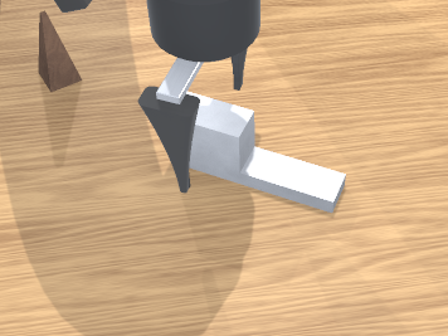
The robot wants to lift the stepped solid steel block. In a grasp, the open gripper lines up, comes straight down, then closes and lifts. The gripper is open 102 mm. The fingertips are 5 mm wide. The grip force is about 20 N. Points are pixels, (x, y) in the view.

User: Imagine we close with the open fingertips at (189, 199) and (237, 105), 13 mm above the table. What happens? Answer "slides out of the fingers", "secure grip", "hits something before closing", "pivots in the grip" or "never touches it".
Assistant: secure grip
